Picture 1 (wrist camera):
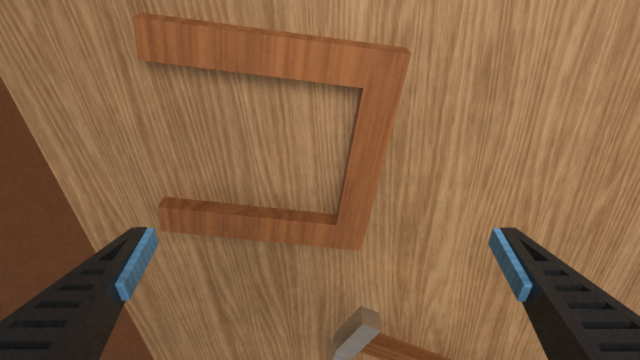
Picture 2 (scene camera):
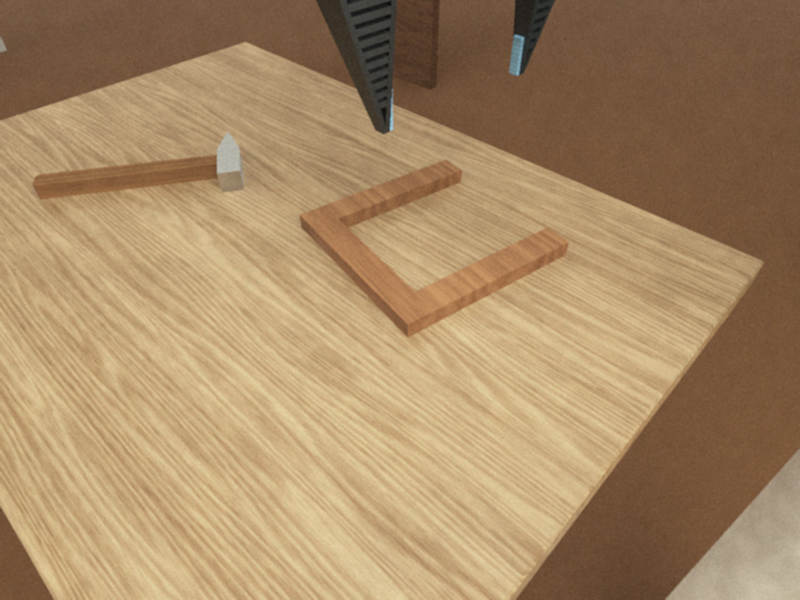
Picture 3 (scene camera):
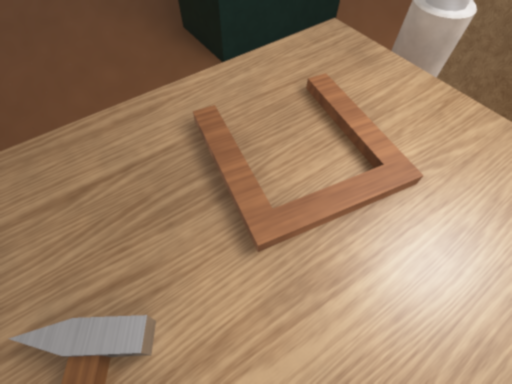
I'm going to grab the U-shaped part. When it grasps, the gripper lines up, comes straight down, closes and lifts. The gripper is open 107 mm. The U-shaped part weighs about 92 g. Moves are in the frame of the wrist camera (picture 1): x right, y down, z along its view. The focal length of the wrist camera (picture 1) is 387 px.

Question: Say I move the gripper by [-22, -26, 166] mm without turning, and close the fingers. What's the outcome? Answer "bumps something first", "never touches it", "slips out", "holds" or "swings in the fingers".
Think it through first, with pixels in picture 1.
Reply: Open fingertips: [220, 168] and [363, 168]
Their height above the table: 6 mm
Way in: a finger hits the U-shaped part at [366, 177].
Answer: bumps something first
